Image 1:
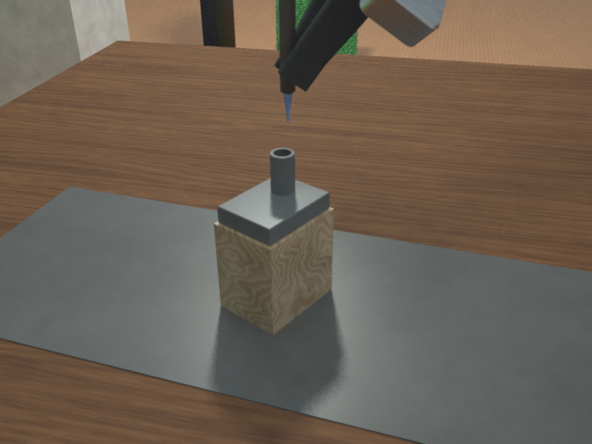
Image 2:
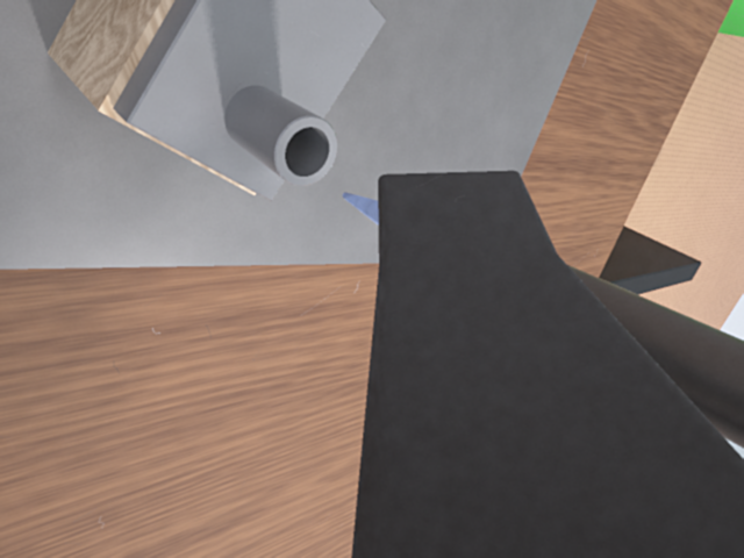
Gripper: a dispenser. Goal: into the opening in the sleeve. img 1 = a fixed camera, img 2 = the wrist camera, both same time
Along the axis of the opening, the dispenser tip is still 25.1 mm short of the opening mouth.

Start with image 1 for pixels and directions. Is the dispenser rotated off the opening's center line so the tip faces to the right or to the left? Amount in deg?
0 degrees

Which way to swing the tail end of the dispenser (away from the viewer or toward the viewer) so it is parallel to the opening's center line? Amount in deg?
away, 7 degrees

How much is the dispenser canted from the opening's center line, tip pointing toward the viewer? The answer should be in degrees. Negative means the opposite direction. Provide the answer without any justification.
-7

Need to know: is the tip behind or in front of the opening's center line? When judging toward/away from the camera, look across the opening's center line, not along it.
behind

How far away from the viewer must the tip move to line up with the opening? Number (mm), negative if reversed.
-0.8
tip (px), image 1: (288, 121)
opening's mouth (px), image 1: (282, 152)
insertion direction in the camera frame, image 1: [0.01, 0.85, 0.52]
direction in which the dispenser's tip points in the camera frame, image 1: [0.00, 0.79, 0.62]
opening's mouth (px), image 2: (307, 152)
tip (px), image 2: (345, 195)
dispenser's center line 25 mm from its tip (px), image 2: (414, 229)
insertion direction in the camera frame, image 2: [-0.58, -0.49, 0.65]
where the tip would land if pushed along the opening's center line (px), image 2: (292, 158)
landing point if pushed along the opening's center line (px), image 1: (288, 152)
